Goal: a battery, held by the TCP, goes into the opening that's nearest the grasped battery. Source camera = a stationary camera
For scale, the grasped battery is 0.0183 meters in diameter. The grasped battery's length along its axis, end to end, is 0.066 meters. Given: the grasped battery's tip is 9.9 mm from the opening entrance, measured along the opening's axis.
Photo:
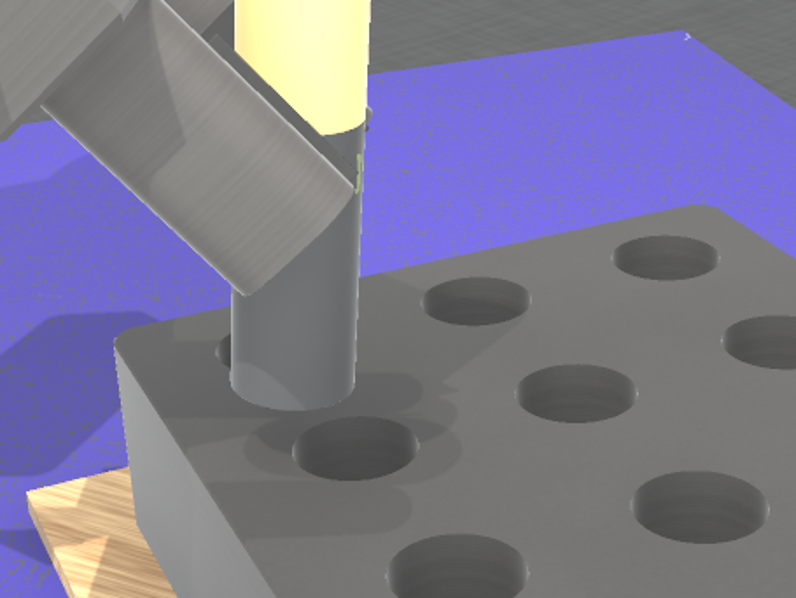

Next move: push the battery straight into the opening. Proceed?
Not yet. Swing the battery's top 5° left, pivoting on its lower end. Move the battery 8.6 mm right and 2.9 mm towards the camera. Then push it straight in.
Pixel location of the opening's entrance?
[355, 447]
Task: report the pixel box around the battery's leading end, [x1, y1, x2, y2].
[230, 357, 354, 412]
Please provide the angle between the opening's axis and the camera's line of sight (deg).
60°
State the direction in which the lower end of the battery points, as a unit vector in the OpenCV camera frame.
[-0.03, 0.91, 0.42]
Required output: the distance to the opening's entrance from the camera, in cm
28.6 cm
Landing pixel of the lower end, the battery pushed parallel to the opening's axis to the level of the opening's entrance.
[297, 442]
